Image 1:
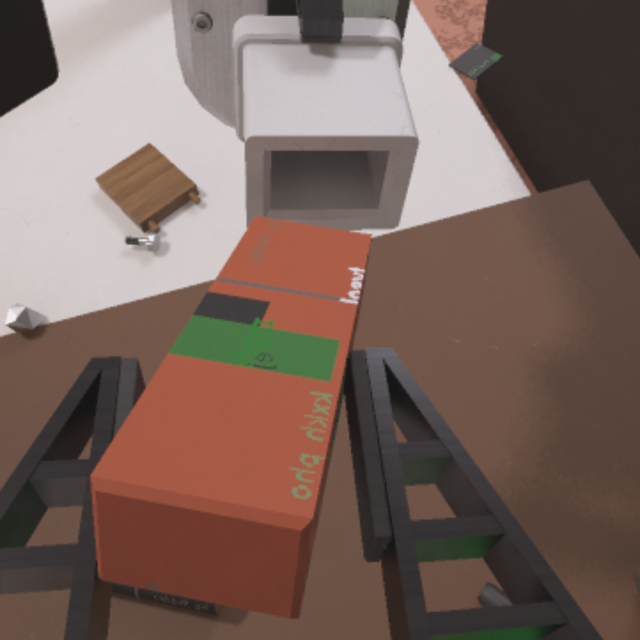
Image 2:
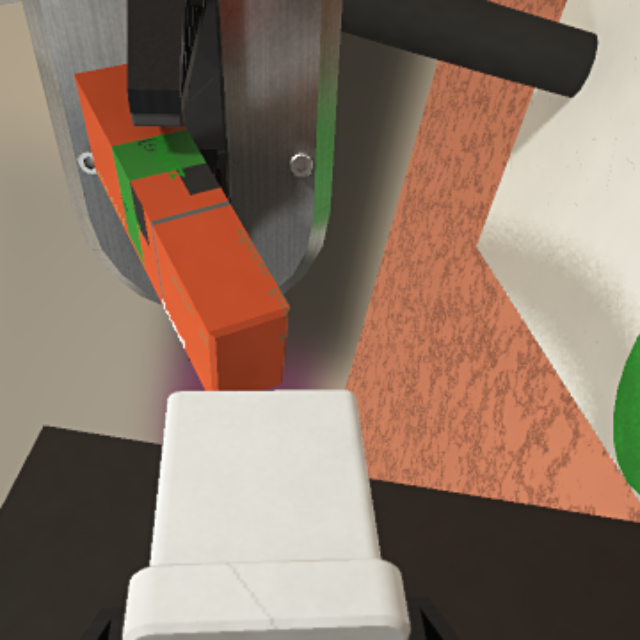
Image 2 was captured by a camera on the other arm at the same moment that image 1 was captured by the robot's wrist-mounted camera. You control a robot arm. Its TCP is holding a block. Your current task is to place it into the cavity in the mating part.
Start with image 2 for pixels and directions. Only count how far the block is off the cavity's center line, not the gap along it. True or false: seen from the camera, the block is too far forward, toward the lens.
True
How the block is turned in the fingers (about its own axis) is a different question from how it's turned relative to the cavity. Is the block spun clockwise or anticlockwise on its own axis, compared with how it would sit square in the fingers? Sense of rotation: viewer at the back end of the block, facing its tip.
Clockwise
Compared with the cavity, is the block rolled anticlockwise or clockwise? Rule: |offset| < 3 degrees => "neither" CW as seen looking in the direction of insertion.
neither
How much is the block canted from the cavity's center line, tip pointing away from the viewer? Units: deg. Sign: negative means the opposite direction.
+16
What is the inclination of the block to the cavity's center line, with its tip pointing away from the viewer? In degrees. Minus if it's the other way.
+16
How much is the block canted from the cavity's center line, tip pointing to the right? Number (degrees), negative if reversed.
+24
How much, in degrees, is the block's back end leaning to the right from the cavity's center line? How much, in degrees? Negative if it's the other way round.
-24
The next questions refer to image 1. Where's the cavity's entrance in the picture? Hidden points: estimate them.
[328, 186]
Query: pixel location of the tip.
[310, 258]
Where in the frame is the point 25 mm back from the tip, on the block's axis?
[271, 359]
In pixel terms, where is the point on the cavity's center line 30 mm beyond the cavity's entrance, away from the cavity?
[350, 350]
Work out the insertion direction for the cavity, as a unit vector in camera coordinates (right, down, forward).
[-0.09, -0.78, 0.62]
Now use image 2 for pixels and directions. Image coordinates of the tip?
[250, 363]
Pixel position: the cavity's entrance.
[265, 472]
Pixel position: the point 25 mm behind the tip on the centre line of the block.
[179, 230]
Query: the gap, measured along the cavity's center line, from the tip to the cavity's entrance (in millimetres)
16
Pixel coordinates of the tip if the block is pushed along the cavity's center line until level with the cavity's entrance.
[251, 448]
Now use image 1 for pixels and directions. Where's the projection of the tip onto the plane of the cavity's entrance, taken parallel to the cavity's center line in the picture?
[302, 179]
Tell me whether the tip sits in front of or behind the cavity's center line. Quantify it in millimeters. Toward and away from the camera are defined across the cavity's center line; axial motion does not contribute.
2 mm in front
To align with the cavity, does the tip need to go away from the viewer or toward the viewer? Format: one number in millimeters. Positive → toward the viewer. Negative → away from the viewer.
-2
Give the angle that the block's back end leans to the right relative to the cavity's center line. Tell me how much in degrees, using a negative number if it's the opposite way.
-11
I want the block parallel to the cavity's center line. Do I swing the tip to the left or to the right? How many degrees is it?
11 degrees left
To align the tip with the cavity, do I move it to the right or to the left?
Right
